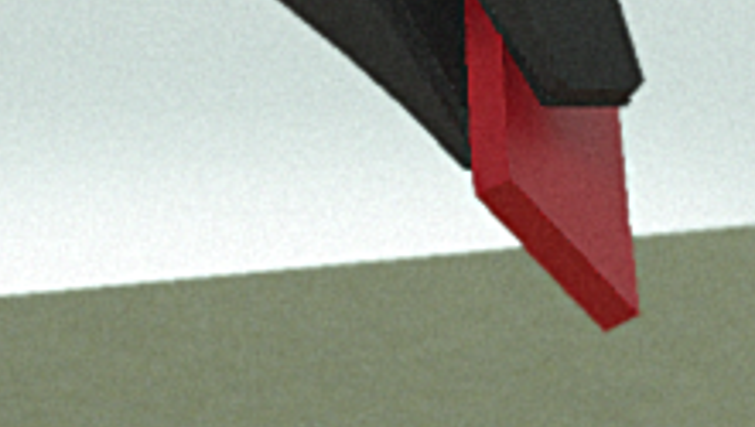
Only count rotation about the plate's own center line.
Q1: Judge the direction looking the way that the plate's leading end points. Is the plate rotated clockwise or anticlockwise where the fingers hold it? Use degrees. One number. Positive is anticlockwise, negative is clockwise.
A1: +15.9
